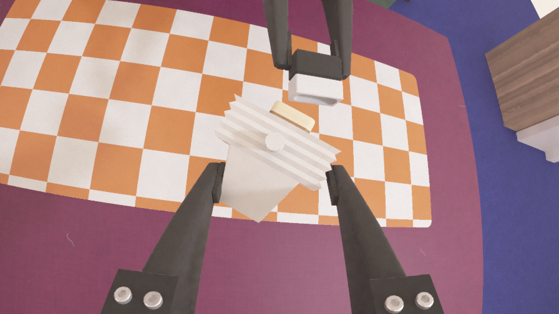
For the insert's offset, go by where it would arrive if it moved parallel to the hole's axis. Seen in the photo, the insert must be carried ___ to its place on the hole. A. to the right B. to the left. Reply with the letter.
A

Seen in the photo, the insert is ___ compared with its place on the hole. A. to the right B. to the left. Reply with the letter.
B

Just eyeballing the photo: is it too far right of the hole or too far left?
It's too far left.

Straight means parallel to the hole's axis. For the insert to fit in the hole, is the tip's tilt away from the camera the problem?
No

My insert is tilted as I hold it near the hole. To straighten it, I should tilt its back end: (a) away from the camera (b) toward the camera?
b

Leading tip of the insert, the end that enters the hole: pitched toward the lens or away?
Toward the lens

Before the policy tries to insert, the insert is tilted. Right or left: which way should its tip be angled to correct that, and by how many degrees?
Left, 28.3 degrees

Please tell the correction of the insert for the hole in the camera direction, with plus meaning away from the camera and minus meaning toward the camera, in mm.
+6 mm

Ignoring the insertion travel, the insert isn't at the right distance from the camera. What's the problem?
It's too close to the camera.

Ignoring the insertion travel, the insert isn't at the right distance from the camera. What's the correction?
Move it farther from the camera.
